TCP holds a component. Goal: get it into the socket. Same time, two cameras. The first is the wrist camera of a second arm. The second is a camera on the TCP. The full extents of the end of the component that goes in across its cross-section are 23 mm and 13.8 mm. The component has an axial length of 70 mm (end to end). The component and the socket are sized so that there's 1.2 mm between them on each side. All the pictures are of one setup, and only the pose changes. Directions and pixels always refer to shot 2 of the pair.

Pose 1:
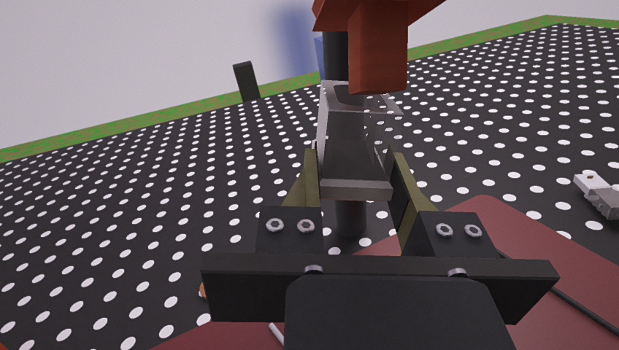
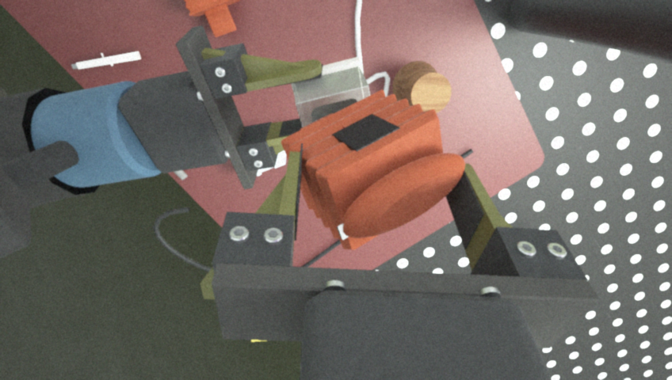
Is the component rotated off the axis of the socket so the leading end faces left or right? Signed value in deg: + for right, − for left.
-22
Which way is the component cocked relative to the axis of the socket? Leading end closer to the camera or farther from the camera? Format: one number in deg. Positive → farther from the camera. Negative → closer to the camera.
5
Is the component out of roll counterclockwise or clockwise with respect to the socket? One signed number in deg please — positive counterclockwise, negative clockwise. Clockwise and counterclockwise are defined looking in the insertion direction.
3
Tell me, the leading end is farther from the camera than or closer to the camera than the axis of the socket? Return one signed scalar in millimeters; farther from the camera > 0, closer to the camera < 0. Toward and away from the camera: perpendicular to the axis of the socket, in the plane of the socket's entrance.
3
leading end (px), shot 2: (320, 133)
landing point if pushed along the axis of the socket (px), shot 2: (319, 129)
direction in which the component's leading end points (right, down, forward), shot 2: [-0.46, -0.42, 0.78]
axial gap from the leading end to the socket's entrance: 4 mm

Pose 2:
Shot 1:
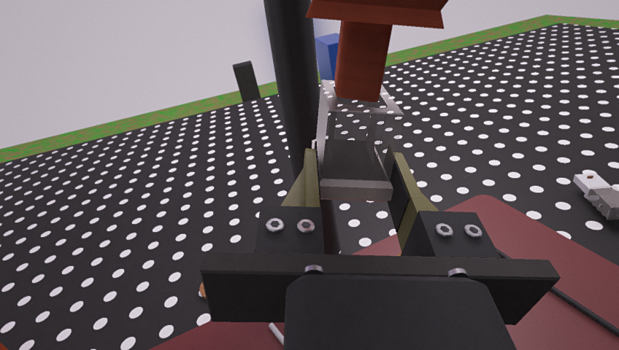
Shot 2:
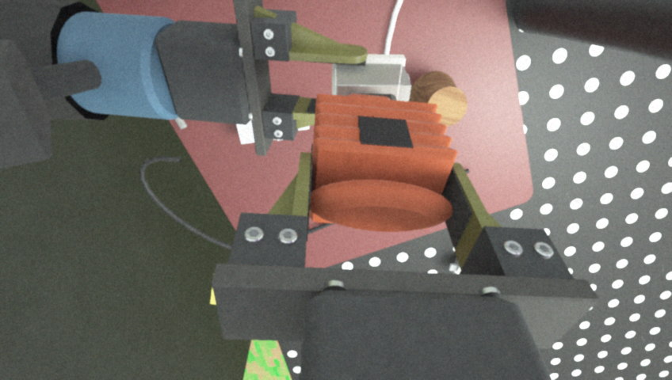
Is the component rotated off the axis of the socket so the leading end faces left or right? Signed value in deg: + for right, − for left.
1
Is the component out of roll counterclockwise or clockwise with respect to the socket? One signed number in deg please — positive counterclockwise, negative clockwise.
-4
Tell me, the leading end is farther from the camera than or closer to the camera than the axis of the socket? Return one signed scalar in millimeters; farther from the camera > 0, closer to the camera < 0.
-3
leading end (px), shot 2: (366, 108)
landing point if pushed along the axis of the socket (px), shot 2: (366, 105)
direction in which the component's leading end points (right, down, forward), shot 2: [0.00, -0.66, 0.75]
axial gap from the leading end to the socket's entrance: 2 mm

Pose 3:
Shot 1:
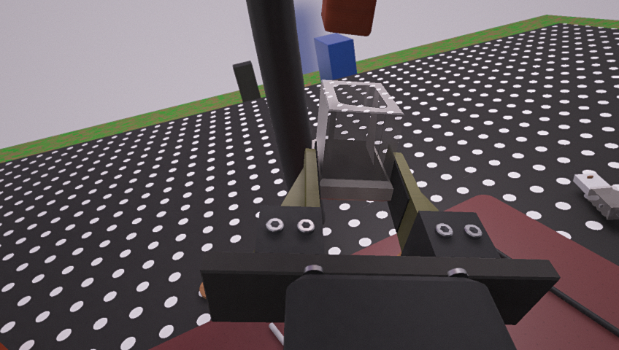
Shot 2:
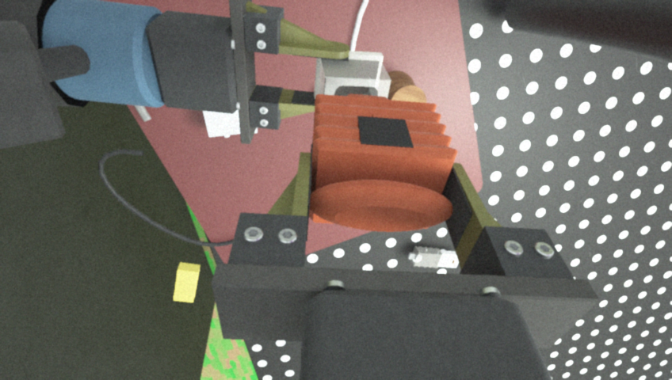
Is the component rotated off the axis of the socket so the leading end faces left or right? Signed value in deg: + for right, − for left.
5
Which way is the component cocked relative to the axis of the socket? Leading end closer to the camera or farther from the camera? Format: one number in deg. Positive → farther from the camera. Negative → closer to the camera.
2
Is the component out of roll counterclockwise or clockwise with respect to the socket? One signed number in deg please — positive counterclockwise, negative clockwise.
0
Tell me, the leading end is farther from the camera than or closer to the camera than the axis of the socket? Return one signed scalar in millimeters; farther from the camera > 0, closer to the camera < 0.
-7
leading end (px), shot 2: (365, 108)
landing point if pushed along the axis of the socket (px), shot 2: (357, 86)
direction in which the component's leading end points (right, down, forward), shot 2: [-0.02, -0.66, 0.75]
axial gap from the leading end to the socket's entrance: 22 mm

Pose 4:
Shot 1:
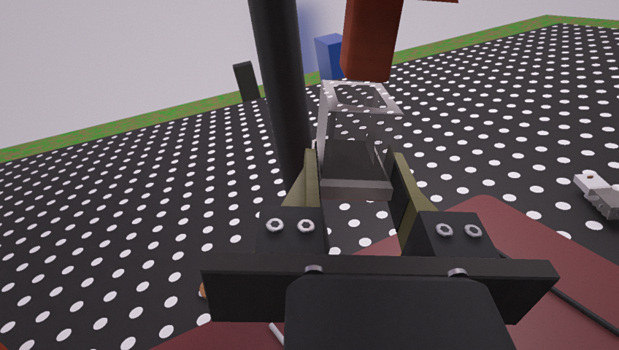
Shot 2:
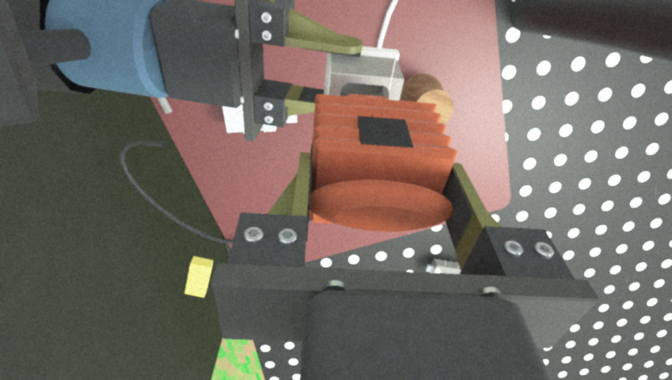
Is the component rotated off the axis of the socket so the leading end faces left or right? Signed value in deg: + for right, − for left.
0
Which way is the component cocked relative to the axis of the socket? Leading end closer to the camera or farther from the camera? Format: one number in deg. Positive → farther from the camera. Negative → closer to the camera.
0
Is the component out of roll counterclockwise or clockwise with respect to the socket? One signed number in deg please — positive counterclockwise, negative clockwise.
0
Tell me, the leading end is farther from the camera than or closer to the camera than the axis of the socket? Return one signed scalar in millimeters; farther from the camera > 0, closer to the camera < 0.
0
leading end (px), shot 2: (365, 108)
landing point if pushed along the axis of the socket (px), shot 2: (364, 100)
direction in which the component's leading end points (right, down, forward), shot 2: [-0.02, -0.66, 0.75]
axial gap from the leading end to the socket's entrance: 8 mm

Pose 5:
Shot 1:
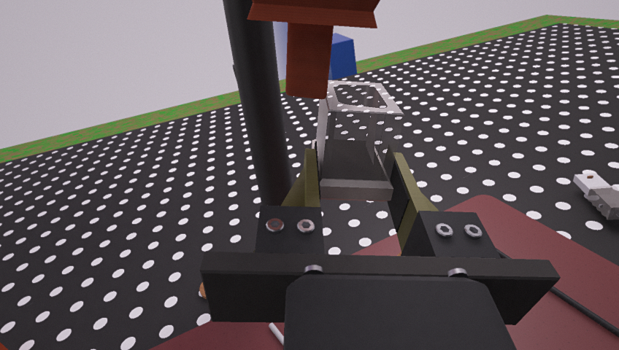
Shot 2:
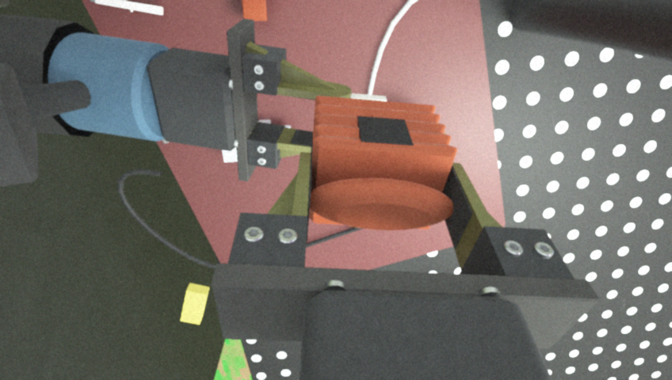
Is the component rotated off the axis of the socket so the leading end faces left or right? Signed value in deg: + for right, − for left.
0
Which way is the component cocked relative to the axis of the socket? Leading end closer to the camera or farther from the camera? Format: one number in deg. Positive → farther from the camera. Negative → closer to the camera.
0
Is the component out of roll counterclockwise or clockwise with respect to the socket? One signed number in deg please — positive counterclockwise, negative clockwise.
0
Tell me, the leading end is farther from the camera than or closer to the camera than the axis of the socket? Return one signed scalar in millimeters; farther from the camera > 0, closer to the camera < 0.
-17
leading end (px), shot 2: (364, 112)
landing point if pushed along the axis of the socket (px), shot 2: (364, 112)
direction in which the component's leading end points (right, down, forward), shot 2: [-0.02, -0.62, 0.78]
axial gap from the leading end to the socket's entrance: 0 mm

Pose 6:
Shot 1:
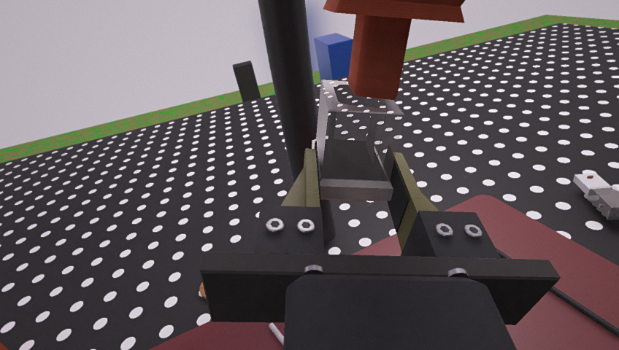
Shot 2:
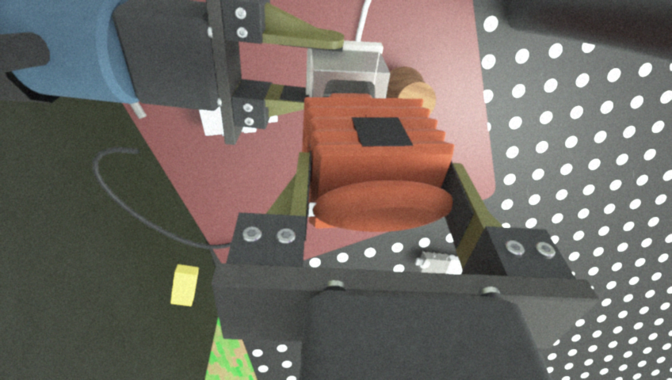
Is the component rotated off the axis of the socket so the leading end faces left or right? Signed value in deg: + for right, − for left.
-4
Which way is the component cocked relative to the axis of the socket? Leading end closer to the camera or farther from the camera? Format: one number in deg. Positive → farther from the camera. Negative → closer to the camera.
-2
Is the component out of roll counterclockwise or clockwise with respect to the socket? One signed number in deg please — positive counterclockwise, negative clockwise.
-1
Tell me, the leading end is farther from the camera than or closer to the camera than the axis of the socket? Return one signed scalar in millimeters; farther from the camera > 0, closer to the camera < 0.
4
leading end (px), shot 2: (348, 106)
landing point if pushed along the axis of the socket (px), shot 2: (348, 105)
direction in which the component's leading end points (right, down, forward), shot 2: [-0.16, -0.67, 0.73]
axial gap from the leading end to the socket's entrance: 2 mm
